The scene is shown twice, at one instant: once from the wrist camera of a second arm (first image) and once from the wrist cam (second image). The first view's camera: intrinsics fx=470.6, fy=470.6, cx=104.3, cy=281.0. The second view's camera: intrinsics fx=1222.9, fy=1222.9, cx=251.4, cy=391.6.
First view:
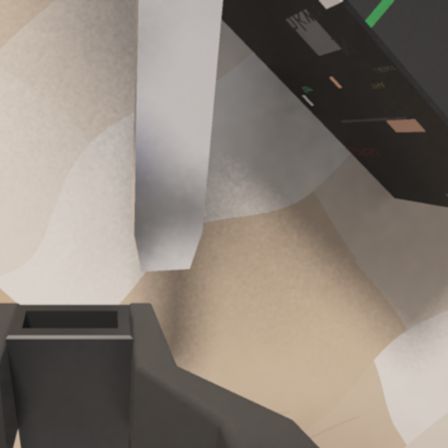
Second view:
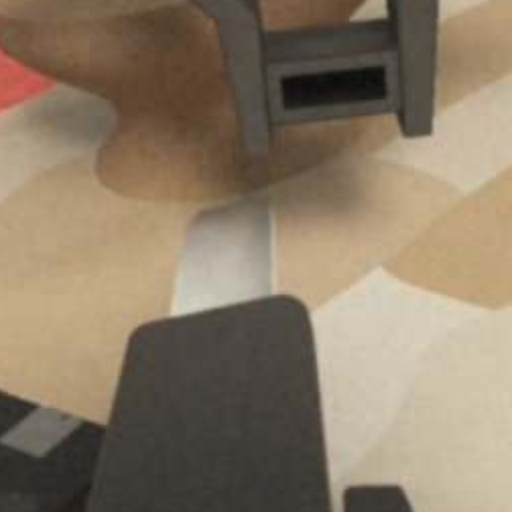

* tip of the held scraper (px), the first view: (165, 269)
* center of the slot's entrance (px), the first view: (70, 319)
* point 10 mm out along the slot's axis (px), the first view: (68, 267)
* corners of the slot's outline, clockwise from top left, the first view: (26, 310), (117, 310), (118, 328), (21, 328)
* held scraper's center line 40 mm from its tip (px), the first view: (176, 42)
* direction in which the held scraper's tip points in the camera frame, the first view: [0.01, 0.90, 0.44]
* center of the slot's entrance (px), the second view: (333, 87)
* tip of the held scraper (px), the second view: (230, 207)
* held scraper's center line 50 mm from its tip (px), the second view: (221, 333)
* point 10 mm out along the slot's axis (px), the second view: (336, 96)
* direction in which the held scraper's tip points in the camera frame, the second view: [0.01, -0.44, 0.90]
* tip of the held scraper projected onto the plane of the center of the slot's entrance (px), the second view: (230, 207)
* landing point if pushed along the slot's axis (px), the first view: (164, 270)
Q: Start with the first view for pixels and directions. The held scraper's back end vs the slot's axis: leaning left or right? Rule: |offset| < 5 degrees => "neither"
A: neither
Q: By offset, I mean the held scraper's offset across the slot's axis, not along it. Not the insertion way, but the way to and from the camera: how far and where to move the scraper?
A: 17.2 mm closer to the camera
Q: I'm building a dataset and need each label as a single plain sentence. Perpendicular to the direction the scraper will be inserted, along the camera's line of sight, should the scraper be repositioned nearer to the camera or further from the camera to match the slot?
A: It should be repositioned nearer to the camera.
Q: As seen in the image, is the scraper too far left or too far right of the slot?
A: Too far right
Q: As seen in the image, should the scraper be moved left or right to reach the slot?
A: Left
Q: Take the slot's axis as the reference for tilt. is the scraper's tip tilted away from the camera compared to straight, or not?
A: no
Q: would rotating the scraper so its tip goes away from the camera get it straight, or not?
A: yes
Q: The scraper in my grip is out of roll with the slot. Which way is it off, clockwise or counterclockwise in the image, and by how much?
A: Counterclockwise, by 7°.
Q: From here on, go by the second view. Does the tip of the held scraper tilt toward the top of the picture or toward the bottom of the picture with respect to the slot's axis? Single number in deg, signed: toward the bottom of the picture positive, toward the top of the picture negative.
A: -5
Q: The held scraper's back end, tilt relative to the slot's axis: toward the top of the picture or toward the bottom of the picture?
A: down
